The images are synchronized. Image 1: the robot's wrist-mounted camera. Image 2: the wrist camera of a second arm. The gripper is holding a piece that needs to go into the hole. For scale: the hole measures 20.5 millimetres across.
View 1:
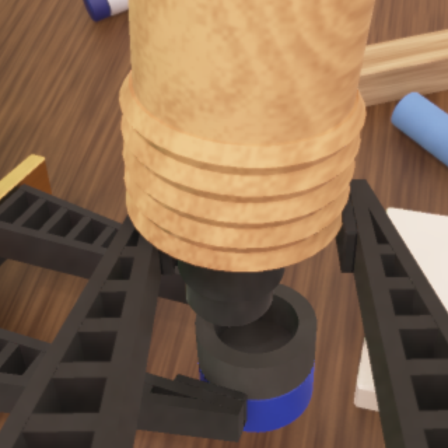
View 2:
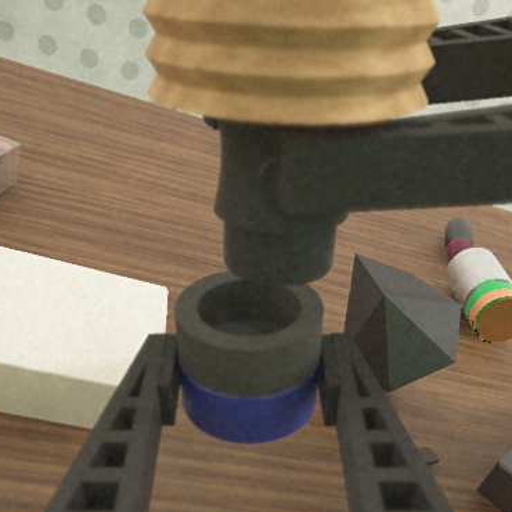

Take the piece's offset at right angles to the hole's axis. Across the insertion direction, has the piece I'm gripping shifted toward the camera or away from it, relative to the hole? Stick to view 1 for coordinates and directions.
It has shifted toward the camera.
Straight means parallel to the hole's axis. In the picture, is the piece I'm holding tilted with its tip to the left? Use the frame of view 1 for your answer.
Yes
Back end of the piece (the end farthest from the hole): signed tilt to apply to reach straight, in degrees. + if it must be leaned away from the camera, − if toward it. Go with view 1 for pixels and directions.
3.3°
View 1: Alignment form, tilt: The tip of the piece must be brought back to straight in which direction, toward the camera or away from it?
The tip must be brought back 3.3° toward the camera.
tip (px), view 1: (229, 294)
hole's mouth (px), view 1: (255, 321)
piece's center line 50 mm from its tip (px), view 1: (243, 97)
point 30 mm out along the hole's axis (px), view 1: (254, 220)
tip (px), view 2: (277, 263)
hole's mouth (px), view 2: (249, 306)
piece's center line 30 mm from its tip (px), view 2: (287, 82)
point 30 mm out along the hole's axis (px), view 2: (249, 154)
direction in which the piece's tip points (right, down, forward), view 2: [-0.02, 0.84, 0.54]
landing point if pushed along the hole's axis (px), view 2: (276, 319)
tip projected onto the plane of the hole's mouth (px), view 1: (230, 331)
